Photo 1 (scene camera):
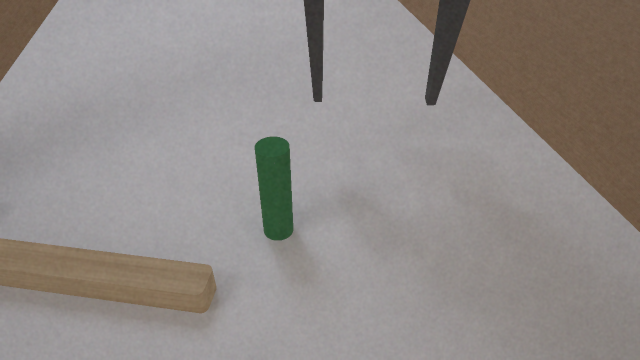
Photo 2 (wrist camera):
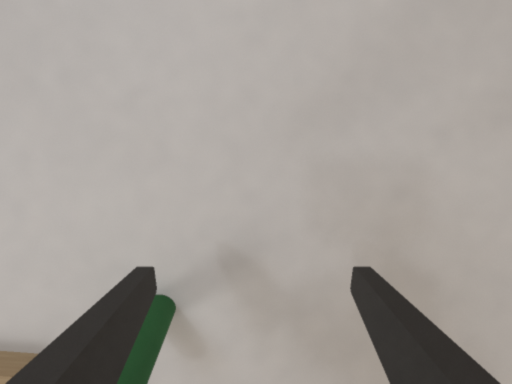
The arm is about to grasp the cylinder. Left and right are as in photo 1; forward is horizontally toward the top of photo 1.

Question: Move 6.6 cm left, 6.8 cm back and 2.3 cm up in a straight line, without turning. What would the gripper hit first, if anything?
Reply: Nothing
